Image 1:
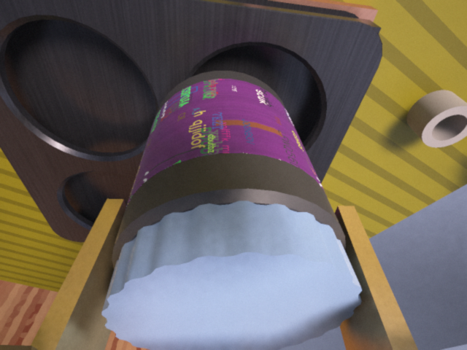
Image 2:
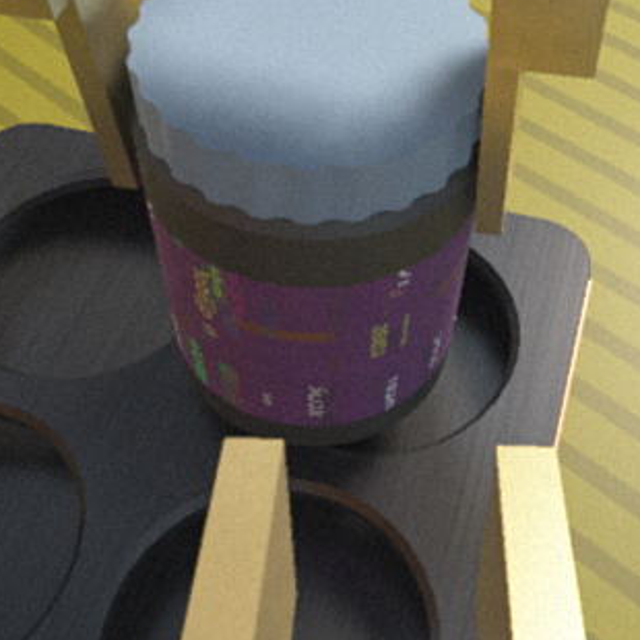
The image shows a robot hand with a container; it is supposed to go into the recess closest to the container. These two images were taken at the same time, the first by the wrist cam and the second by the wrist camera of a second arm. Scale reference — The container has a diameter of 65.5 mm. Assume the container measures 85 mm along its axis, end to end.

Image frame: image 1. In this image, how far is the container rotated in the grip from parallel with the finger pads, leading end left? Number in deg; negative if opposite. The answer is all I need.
5
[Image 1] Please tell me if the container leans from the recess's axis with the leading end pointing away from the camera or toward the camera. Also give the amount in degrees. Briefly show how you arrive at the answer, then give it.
Leading end at [222, 135]
50 mm back along its center line: [228, 214]
If it were straight, that would be at [216, 217]
The difference has a component of 3.0 px toward the camera
At about 1.74 px/mm, that's 3.0 / 1.74 = 1.7 mm
Its rear end leans asin(1.7 / 50) = 2° that way, so its leading end points away from the camera
=> away, 2°
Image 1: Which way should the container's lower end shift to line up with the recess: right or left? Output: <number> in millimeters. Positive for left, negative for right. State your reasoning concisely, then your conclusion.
Leading end at [222, 135], recess at [250, 121]
Gap along the axis ≈ 3.8 mm
Pushed straight in, it lands at [223, 131]
Its miss has a component of 27.3 px left
Scale that way ≈ 2.01 px/mm
Offset = 27.3 / 2.01 = 13.6 mm
=> -13.6
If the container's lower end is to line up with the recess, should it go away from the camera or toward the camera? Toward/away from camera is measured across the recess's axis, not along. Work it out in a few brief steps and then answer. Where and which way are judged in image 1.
Image 1: leading end at [222, 135], recess at [250, 121]
Image 2: leading end at [316, 332], recess at [375, 328]
Let g be the gap along the axis, d the offset away from image 1's camera, and s the offset to the right in image 1
s ≈ -13.6 mm
In image 1 it looks 6.1 mm out along the axis: 0.53 g + 0.84 d + 0.08 s = 6.1
In image 2 it looks 0.0 mm out along the axis: 0.58 g - 0.79 d - 0.19 s = 0.0
Solving: g = 3.9 mm, d = 6.1 mm
=> toward
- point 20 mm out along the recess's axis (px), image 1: [251, 145]
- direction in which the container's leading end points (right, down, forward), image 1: [-0.07, -0.66, 0.75]
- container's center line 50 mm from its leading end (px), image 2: [315, 186]
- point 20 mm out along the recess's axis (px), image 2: [372, 278]
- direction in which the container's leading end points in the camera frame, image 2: [-0.07, 0.58, 0.81]
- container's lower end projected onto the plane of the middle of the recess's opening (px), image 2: [317, 341]
